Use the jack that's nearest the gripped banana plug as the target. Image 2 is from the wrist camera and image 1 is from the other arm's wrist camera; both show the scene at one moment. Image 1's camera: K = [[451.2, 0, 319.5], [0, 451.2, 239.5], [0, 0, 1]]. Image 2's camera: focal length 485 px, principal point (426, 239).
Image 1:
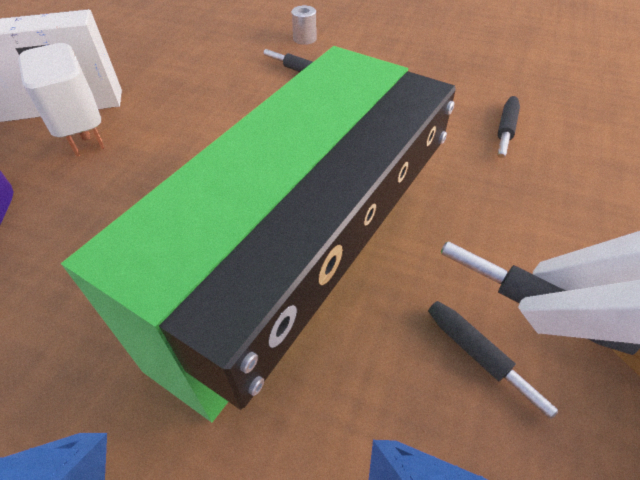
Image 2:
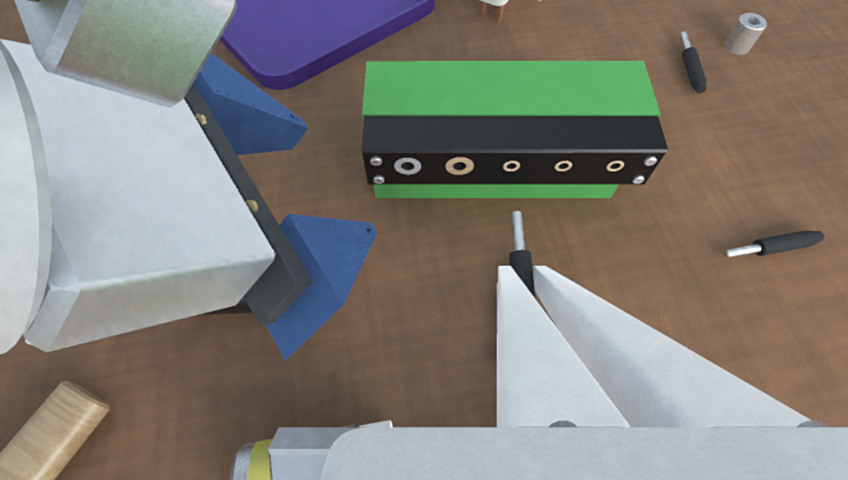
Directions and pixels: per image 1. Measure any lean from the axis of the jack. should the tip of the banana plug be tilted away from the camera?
yes

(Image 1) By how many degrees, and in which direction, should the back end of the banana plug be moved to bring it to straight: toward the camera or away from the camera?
3.6°, toward the camera

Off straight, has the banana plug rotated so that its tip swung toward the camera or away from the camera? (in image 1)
Toward the camera

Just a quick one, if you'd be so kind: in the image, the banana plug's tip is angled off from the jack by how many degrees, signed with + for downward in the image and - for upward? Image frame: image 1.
-3.2°

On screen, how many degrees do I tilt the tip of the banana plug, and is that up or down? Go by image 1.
3.2°, down

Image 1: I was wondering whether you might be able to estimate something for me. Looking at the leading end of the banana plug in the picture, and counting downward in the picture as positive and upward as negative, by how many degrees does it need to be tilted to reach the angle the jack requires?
+3.2°
